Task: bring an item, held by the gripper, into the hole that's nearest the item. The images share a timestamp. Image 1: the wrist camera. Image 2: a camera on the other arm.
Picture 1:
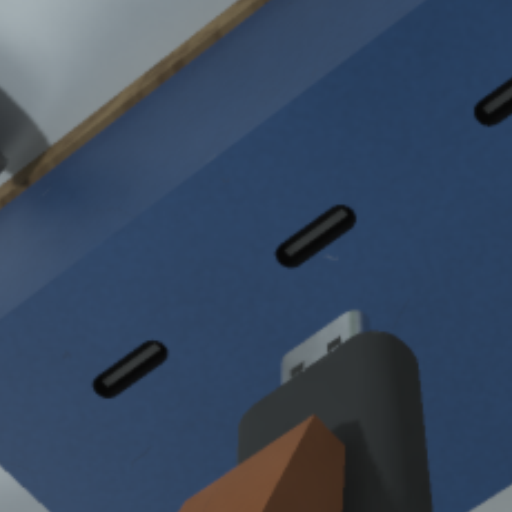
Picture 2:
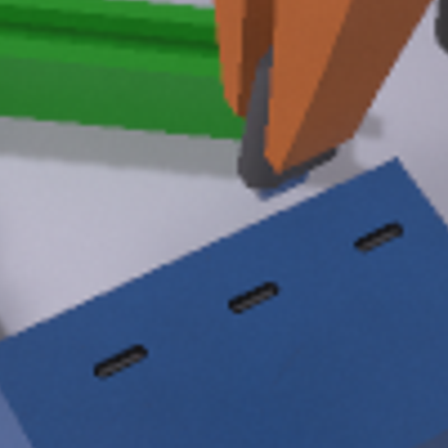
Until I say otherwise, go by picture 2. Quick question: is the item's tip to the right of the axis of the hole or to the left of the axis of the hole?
Right
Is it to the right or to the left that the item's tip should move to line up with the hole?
Left
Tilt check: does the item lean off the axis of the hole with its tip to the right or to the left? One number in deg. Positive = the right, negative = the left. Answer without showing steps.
-3
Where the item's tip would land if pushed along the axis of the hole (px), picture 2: [268, 279]
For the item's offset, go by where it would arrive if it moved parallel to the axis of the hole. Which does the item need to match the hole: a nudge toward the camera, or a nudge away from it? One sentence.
It needs a nudge toward the camera.
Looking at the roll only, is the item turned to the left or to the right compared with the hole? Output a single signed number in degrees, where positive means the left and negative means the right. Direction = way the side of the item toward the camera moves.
0
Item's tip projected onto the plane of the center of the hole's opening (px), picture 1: [334, 202]
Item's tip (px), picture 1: [325, 342]
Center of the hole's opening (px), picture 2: [253, 297]
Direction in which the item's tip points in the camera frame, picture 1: [-0.04, -0.59, 0.81]
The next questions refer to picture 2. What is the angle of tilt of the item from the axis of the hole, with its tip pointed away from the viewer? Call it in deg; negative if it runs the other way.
4
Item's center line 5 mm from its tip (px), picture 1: [326, 379]
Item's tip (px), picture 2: [281, 185]
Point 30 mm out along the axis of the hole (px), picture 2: [268, 180]
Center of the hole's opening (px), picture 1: [315, 236]
